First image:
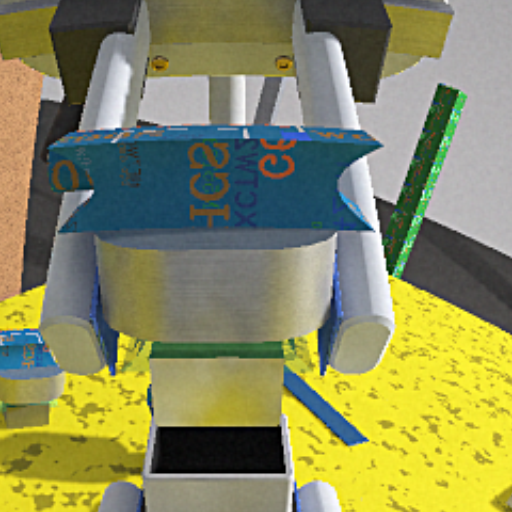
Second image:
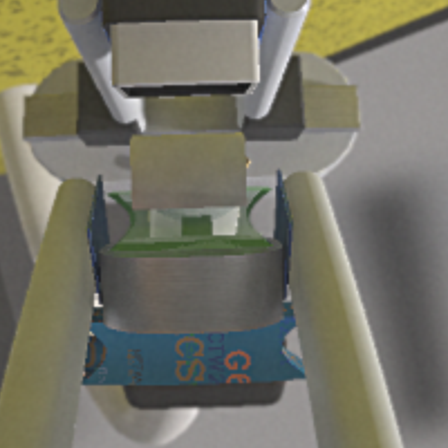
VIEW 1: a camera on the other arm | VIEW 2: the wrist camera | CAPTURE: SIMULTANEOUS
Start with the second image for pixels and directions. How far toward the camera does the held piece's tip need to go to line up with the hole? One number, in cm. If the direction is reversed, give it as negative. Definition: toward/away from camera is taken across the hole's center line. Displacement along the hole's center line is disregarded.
0.00
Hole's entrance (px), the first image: [218, 442]
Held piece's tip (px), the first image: [218, 403]
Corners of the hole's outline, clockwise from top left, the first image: [158, 415], [279, 415], [286, 473], [149, 473]
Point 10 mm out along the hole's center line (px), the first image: [217, 397]
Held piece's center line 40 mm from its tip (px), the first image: [215, 175]
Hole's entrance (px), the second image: [186, 90]
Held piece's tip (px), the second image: [187, 136]
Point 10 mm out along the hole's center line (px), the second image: [188, 142]
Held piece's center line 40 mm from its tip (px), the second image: [194, 340]
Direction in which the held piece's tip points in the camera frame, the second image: [-0.03, -1.00, -0.04]
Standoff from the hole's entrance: 0.87 cm
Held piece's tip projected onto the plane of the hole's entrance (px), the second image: [186, 90]
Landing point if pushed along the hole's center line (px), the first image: [218, 442]
